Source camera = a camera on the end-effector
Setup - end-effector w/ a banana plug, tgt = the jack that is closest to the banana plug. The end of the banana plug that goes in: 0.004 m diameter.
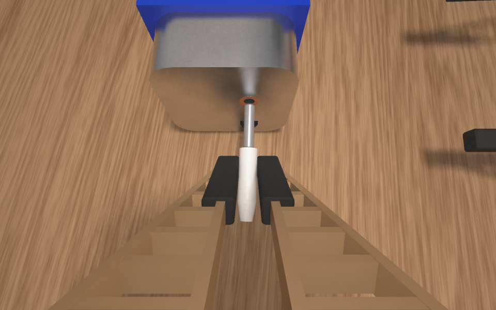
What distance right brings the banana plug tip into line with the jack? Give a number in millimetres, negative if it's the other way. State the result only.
-0.2
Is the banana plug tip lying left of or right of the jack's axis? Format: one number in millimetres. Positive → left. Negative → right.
-0.2
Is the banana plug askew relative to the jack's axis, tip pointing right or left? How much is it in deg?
Right, 2 deg
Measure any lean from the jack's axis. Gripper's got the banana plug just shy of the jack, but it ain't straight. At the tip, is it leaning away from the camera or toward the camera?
Toward
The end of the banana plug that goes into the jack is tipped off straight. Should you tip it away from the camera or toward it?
away
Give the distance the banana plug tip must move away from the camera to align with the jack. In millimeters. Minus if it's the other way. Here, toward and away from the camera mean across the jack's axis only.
0.6
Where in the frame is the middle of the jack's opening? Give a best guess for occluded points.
(249, 101)
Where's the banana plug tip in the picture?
(249, 104)
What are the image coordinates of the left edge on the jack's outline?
(243, 101)
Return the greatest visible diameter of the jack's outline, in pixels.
11 px
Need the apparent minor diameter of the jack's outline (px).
5 px
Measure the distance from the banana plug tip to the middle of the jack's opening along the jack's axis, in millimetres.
1.9 mm
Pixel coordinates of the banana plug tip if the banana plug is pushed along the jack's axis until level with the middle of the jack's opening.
(249, 100)
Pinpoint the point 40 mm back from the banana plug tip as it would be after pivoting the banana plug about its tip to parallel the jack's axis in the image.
(249, 205)
